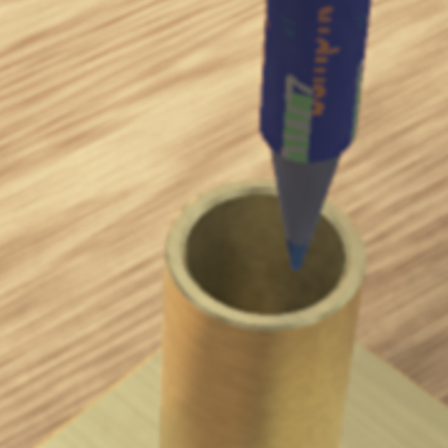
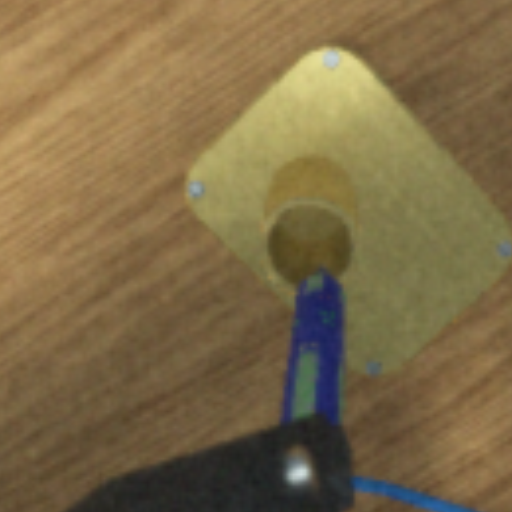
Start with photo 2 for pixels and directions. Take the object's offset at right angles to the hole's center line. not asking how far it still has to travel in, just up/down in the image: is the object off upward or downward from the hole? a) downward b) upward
a
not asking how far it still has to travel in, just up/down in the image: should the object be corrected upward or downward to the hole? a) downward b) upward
b
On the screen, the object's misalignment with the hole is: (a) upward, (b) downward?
(b) downward
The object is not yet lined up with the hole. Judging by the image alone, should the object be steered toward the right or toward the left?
Toward the left
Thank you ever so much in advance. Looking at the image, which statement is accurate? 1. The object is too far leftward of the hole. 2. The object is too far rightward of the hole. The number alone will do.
2
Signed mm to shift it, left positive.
3 mm
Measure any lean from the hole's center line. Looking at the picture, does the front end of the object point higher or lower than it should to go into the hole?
higher
